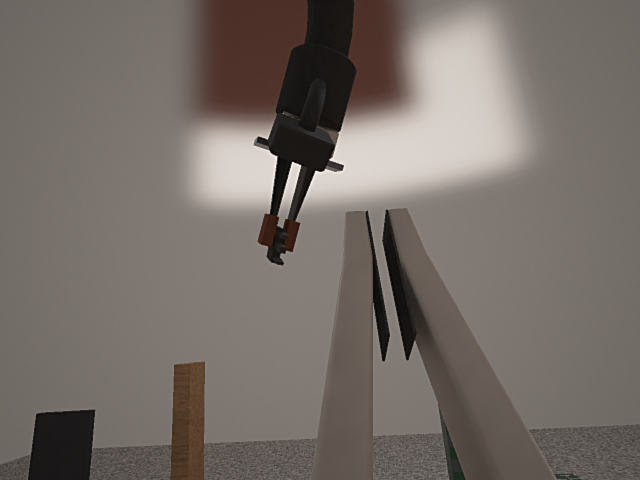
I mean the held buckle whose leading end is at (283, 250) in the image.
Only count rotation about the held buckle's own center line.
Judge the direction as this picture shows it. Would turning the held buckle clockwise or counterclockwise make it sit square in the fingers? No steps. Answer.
clockwise
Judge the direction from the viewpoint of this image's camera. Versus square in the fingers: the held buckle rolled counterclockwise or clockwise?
counterclockwise
